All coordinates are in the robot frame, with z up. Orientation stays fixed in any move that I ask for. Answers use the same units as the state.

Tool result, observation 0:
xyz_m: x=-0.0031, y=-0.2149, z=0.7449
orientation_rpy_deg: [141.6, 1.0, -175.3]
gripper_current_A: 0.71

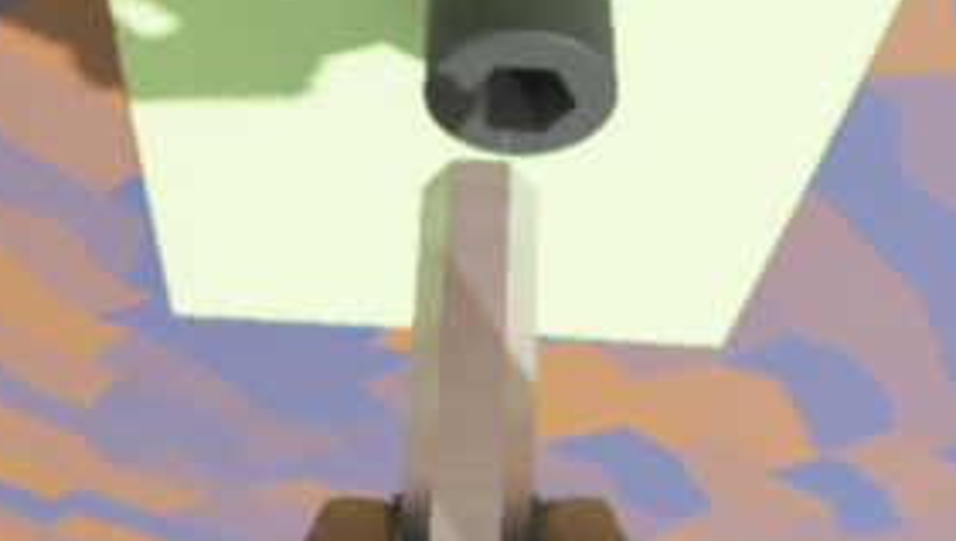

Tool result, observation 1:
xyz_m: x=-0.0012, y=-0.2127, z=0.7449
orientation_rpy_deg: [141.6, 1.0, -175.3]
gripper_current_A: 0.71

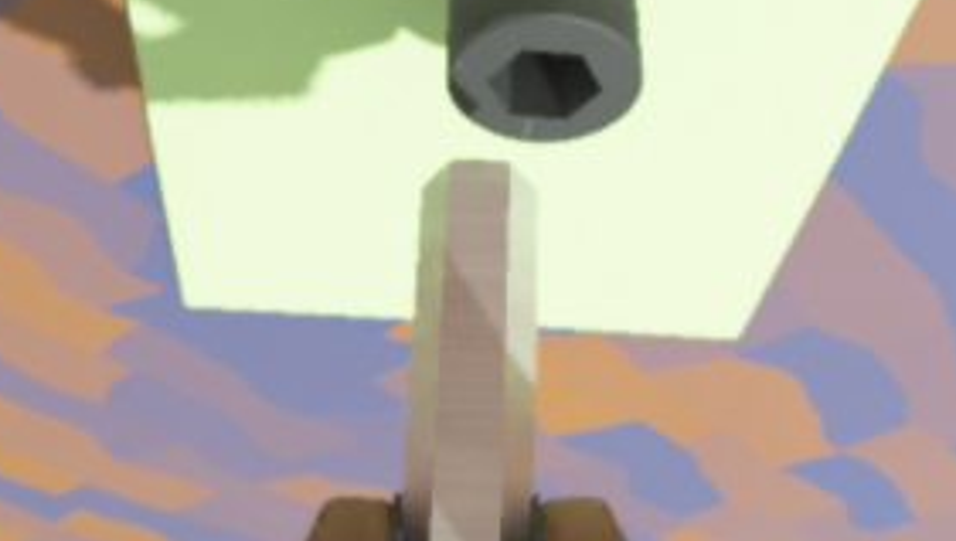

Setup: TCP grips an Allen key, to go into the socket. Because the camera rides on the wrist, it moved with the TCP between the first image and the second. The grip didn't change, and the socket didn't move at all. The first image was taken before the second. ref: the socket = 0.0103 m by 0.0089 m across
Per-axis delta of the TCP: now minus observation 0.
x=0.0019, y=0.0022, z=0.0000
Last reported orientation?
[141.6, 1.0, -175.3]
